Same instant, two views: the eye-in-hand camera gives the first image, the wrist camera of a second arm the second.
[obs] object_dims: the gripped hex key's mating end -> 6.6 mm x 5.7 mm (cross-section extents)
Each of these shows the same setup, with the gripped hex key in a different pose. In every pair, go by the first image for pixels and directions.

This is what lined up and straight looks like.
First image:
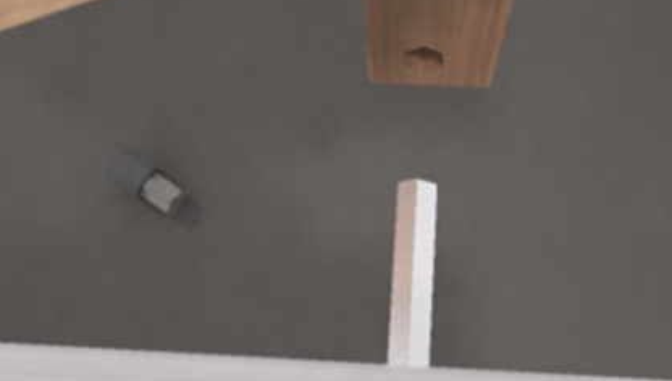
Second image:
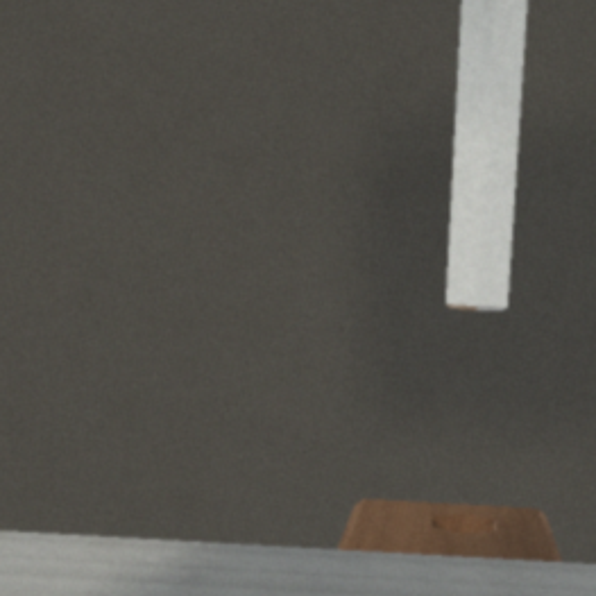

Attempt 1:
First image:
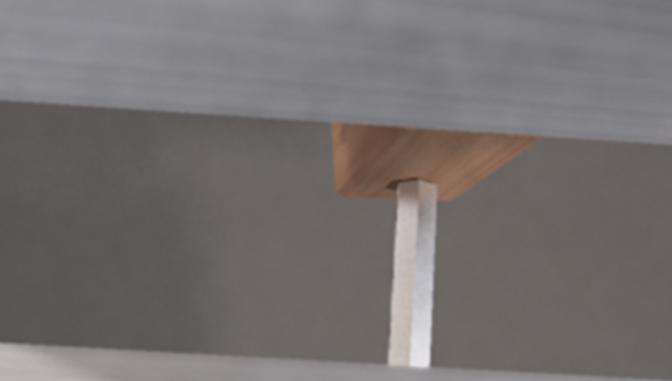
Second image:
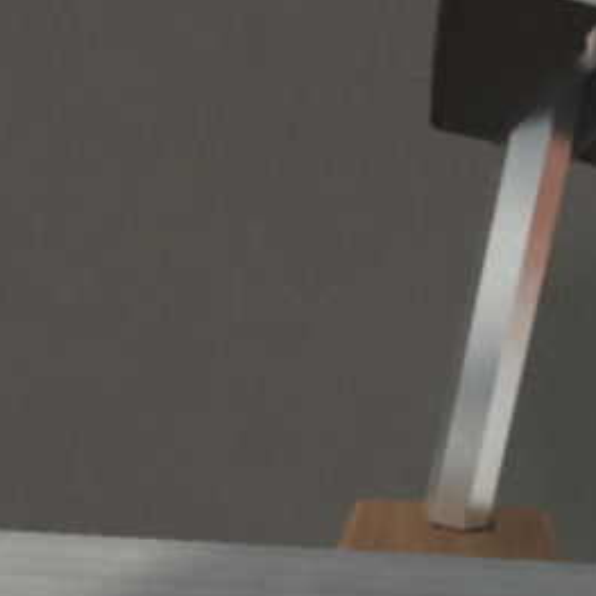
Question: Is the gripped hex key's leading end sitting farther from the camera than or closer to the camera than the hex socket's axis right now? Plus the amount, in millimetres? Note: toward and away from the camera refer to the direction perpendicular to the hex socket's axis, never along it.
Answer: Closer, 1 mm
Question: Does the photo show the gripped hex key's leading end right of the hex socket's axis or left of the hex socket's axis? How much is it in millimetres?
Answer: Right, 1 mm
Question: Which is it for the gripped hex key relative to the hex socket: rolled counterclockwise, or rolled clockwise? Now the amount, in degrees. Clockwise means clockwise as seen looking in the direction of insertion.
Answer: Counterclockwise, 16 degrees
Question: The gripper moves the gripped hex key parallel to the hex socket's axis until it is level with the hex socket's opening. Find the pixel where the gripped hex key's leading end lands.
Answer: (416, 182)
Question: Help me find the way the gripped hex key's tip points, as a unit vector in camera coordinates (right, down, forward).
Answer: [0.06, -0.98, 0.20]

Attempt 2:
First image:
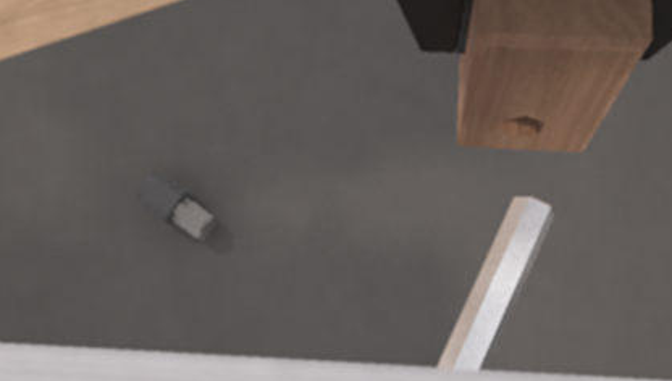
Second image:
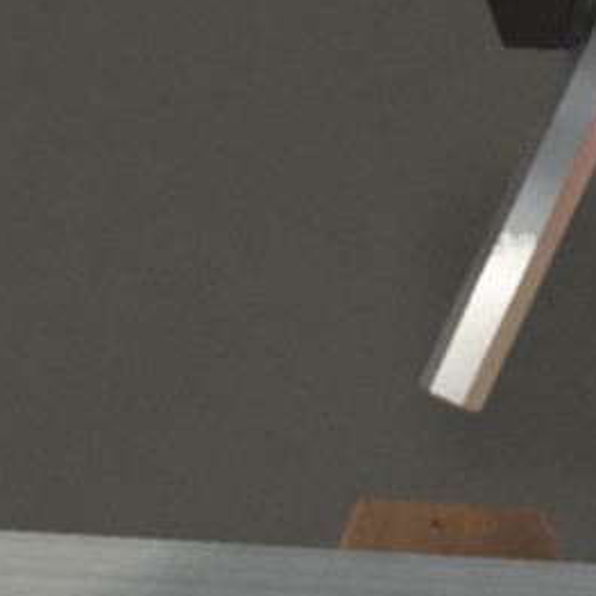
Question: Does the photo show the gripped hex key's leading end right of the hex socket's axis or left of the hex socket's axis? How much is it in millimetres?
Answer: Right, 2 mm
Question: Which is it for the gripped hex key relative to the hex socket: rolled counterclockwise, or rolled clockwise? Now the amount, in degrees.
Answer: Counterclockwise, 21 degrees
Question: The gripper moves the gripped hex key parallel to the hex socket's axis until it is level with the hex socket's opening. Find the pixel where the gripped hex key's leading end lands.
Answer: (536, 128)
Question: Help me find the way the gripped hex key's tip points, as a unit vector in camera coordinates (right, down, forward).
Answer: [0.42, -0.90, 0.13]

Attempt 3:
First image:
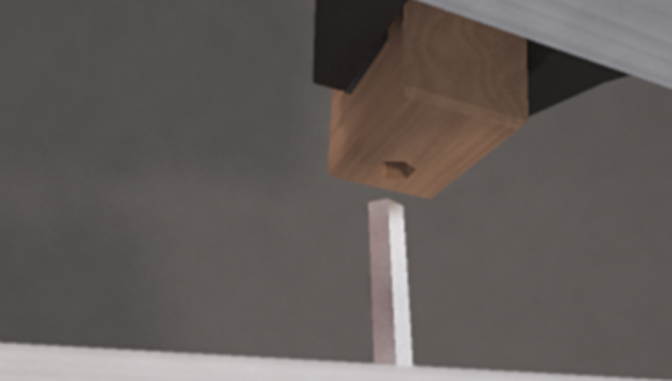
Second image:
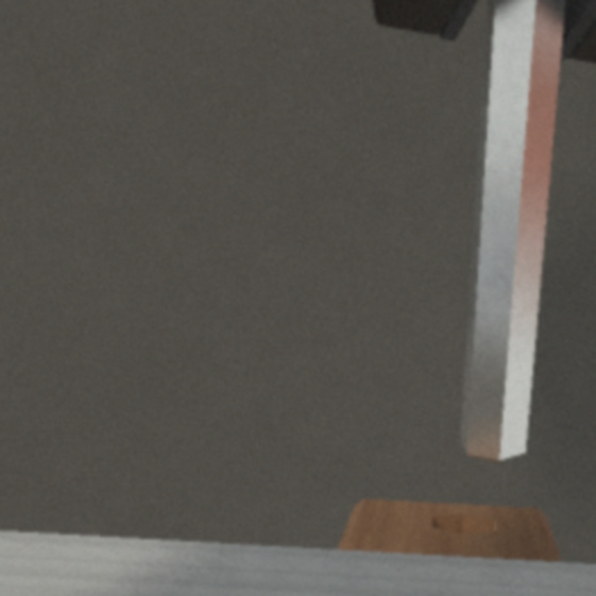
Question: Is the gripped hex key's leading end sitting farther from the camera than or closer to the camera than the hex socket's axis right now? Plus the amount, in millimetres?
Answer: Closer, 2 mm
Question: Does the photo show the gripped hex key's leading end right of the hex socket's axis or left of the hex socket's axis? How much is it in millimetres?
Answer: Left, 2 mm
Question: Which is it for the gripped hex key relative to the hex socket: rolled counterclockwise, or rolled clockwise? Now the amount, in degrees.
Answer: Counterclockwise, 10 degrees
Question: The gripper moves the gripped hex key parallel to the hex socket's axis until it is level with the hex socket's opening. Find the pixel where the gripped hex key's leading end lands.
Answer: (384, 165)
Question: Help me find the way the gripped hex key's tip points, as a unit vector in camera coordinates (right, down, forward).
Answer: [-0.04, -0.91, 0.42]

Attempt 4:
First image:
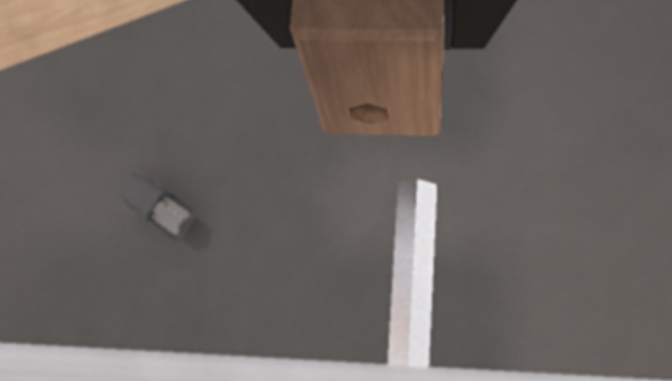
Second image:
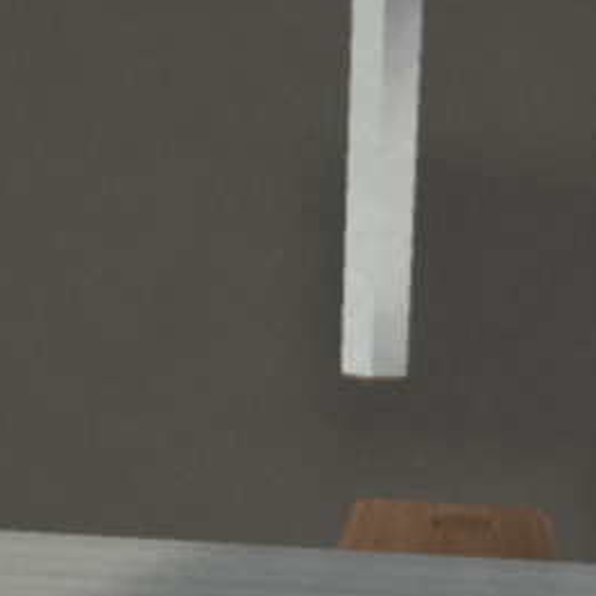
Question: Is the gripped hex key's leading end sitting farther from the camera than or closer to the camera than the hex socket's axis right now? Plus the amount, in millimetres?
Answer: Closer, 7 mm
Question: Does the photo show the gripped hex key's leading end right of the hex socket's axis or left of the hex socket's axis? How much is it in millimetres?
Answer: Right, 8 mm
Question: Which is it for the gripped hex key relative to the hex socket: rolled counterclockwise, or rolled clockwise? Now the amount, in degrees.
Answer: Clockwise, 3 degrees
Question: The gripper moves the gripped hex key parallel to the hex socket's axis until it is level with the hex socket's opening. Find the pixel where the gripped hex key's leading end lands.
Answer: (421, 95)
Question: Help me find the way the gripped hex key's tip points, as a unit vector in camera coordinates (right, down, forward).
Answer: [0.06, -0.98, 0.20]
